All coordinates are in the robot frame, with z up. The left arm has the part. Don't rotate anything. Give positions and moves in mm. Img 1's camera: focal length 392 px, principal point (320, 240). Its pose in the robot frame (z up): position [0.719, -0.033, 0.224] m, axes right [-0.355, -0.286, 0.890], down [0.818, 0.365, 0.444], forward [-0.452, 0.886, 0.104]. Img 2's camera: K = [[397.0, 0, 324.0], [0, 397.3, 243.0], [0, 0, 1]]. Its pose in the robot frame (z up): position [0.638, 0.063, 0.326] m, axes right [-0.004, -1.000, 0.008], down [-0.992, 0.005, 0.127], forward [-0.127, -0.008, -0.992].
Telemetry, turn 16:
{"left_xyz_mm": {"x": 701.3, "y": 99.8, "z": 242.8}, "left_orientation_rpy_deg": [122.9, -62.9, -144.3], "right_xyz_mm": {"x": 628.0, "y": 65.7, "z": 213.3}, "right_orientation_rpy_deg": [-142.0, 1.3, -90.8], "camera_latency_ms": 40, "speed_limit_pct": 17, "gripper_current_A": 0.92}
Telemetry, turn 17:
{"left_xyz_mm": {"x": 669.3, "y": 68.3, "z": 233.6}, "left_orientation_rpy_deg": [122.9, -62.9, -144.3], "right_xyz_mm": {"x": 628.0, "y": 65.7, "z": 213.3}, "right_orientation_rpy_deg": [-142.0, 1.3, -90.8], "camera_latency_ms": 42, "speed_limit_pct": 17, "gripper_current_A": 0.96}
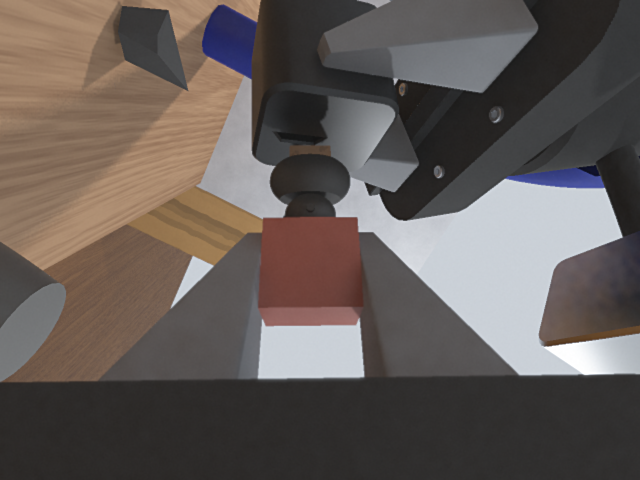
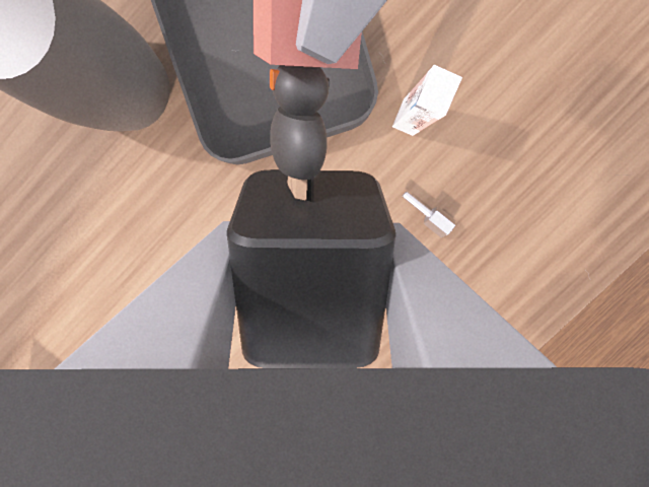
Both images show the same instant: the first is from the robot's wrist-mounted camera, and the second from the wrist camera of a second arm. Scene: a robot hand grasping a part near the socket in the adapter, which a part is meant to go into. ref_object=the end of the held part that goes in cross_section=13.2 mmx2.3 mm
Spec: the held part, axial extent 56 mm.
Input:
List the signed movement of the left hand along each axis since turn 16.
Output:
{"x": -32.0, "y": -31.5, "z": -9.2}
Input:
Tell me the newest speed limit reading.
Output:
17%
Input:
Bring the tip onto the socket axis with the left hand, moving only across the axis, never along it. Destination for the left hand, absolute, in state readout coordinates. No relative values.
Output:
{"x": 671.1, "y": 66.0, "z": 229.8}
